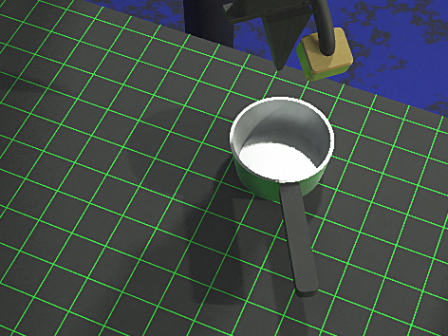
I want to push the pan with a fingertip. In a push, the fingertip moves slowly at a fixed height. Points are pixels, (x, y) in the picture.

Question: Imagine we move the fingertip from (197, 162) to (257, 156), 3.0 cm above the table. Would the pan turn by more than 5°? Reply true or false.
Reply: false
